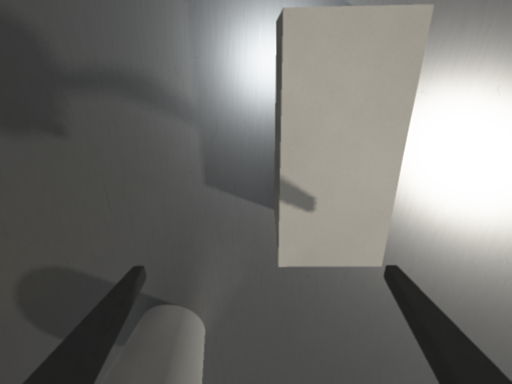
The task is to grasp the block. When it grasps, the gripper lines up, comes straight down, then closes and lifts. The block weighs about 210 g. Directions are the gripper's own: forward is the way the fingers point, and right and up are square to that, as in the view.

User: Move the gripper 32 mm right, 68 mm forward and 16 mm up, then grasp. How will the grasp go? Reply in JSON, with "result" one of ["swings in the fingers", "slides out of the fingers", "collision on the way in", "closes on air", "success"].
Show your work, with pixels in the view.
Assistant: Open fingertips: [248, 158] and [404, 157]
Their height above the table: 12 mm
Way in: clear.
The fingers overlap it by 40 mm from their tips.
Width at the pads: 45 mm
Once gripped, the pads press on it head-on.
Weight: about 210 g
Center of mass: [327, 141], 13 mm horizontally from the middle of where it's gripped
The pads can hold that.
Answer: {"result": "success"}
